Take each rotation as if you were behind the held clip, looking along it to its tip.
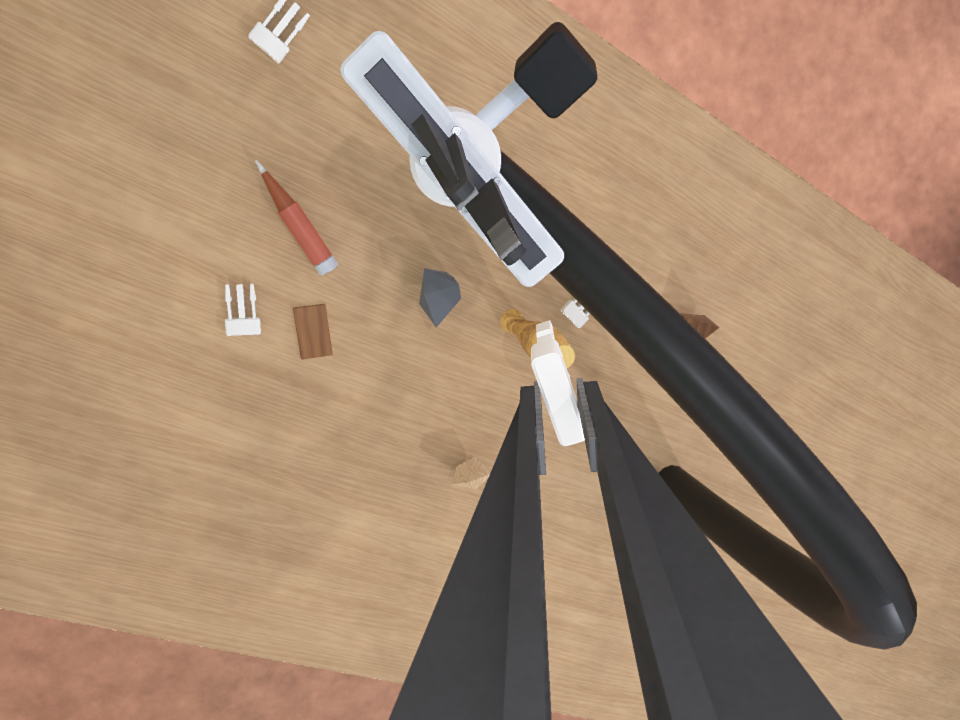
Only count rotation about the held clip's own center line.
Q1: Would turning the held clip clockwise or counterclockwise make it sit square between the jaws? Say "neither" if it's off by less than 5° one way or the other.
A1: clockwise
